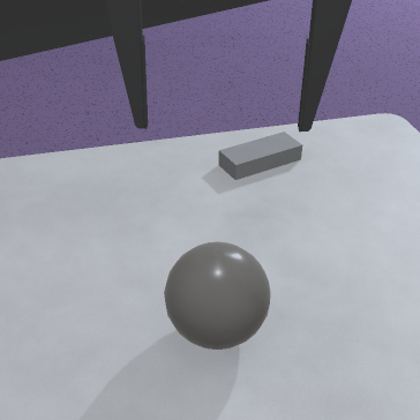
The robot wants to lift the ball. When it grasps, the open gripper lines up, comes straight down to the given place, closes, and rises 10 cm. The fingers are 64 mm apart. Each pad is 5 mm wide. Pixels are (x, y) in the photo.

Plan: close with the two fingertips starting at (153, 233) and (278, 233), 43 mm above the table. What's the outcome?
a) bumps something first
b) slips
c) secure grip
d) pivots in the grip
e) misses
e
